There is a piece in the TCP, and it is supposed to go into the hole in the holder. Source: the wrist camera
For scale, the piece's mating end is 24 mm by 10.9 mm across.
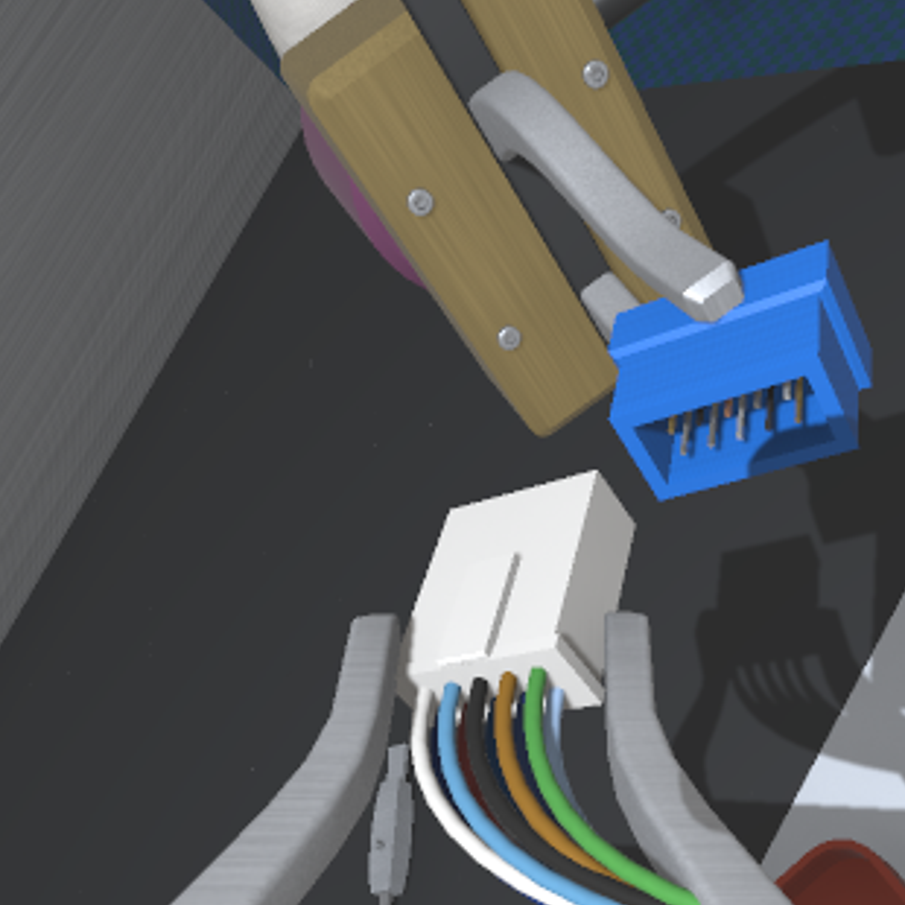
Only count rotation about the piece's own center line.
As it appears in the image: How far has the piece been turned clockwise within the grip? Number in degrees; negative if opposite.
-29

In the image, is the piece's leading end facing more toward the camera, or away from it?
Away

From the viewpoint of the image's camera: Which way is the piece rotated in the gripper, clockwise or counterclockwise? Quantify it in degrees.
29 degrees counterclockwise
